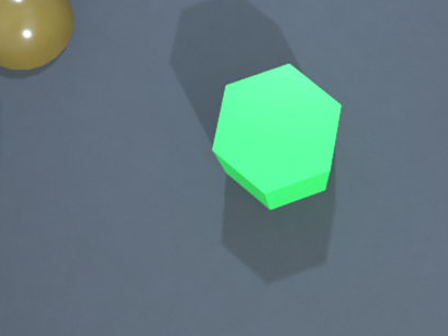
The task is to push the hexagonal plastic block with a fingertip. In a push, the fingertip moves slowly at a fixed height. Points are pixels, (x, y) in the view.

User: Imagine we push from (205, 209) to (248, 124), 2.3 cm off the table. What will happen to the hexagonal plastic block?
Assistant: It slides, and turns clockwise by about 45° (seen from above).
